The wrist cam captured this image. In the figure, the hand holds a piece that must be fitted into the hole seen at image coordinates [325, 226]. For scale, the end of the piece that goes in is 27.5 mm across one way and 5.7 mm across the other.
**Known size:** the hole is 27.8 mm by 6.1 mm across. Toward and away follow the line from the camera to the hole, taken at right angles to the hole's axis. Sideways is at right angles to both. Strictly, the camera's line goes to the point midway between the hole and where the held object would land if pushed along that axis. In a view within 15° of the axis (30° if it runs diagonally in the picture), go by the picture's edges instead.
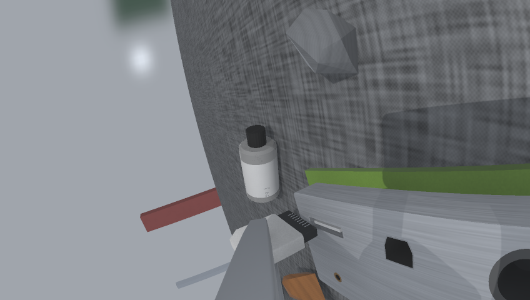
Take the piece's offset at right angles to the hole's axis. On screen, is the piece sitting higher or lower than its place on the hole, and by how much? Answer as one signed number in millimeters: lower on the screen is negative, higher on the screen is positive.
+8.1 mm

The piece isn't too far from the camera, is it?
Yes, it is.

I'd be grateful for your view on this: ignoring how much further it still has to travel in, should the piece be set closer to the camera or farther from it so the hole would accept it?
closer

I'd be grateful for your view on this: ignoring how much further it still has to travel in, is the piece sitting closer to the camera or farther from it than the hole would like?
farther

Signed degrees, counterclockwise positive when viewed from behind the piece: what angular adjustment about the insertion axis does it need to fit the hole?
+12.8

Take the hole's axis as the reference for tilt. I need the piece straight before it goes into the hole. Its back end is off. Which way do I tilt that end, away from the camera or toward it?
Away from the camera.
